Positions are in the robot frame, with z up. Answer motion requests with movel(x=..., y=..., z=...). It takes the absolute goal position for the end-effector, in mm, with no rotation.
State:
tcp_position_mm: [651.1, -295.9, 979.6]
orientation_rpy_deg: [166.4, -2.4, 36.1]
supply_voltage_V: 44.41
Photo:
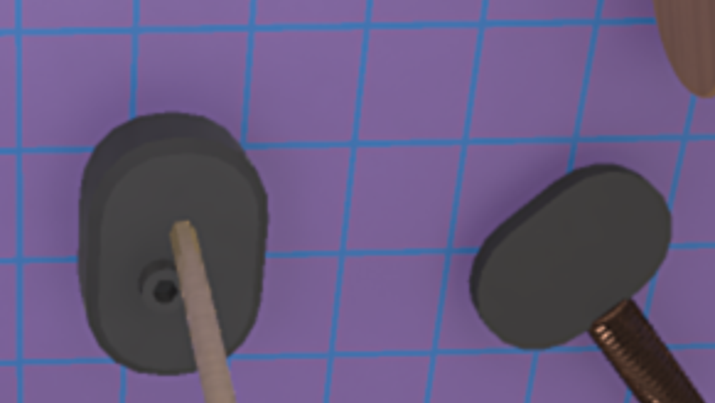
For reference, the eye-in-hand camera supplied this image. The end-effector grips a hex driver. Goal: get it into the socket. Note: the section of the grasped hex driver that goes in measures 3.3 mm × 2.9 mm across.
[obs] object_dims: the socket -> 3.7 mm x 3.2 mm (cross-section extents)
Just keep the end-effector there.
movel(x=651.1, y=-295.9, z=979.6)
